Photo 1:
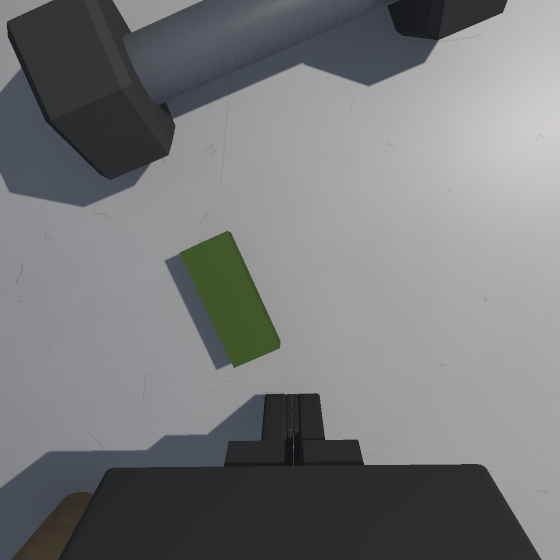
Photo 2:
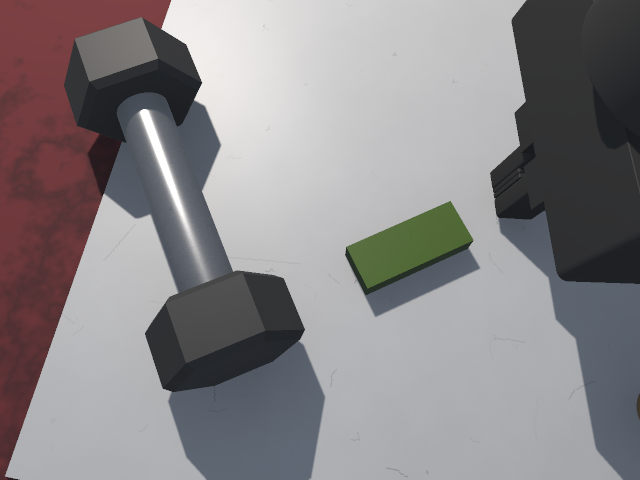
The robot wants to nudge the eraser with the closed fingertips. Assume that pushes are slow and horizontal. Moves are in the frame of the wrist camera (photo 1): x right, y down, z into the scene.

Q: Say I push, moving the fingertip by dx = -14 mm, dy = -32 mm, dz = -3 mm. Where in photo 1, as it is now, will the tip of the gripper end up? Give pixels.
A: [261, 341]

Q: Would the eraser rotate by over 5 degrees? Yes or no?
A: No
